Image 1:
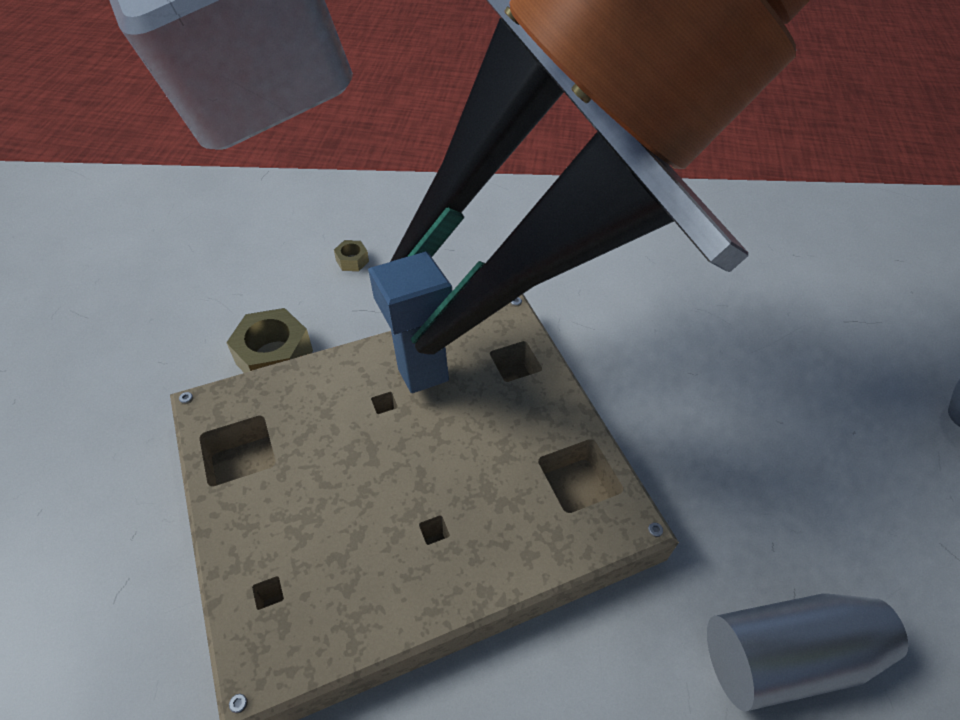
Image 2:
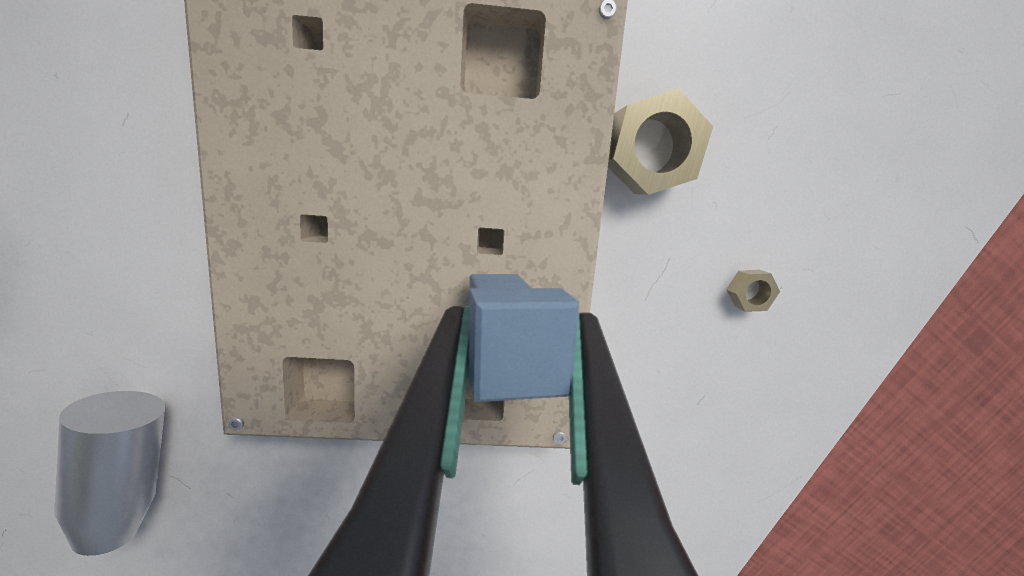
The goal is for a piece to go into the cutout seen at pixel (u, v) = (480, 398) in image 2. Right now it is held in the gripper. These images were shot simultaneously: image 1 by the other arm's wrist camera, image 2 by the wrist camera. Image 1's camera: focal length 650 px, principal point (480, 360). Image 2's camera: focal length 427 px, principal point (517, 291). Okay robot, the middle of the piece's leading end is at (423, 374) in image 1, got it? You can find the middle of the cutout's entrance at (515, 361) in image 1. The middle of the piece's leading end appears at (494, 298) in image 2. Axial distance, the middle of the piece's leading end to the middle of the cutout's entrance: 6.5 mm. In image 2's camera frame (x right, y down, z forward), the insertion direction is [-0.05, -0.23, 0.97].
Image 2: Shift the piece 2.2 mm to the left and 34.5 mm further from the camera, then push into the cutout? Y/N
No. Tilt the piece's tail end 9° to the left, pivoting on its tip. Then make that move, and push it straight in.
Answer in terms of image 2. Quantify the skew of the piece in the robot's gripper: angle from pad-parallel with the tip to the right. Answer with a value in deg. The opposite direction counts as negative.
-13
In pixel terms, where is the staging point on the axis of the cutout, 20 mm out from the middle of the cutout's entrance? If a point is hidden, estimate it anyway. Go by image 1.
(519, 324)
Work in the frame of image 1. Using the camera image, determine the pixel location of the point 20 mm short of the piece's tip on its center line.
(416, 330)
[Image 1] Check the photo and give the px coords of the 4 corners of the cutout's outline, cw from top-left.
(488, 351), (525, 340), (543, 370), (505, 382)
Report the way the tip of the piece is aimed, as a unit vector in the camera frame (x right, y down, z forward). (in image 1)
[0.04, 0.72, 0.69]
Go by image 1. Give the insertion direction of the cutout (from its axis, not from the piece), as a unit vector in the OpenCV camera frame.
[-0.03, 0.62, 0.79]
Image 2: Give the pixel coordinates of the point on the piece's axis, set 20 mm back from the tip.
(506, 319)
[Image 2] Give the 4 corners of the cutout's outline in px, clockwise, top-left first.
(457, 374), (506, 377), (503, 421), (455, 419)
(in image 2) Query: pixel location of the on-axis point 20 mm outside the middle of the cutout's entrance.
(478, 433)
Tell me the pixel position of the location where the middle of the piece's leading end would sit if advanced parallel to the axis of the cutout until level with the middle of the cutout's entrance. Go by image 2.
(494, 292)
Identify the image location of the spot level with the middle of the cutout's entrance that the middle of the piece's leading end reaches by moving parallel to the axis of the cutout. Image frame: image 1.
(424, 385)
